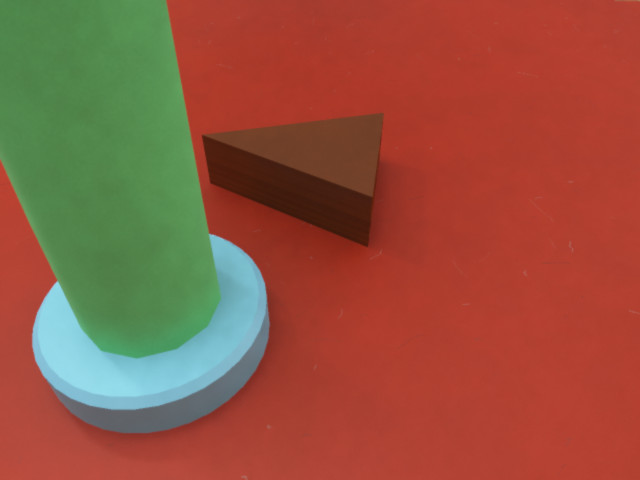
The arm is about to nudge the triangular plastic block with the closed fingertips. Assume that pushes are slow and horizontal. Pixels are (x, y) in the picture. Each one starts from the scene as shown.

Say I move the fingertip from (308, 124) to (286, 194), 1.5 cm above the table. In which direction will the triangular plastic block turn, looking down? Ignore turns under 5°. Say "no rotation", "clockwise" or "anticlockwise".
anticlockwise

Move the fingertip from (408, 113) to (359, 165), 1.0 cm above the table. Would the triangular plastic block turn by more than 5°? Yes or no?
Yes

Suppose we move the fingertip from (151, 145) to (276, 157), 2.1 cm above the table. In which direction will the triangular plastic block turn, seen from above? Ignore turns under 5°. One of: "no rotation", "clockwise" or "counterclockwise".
no rotation
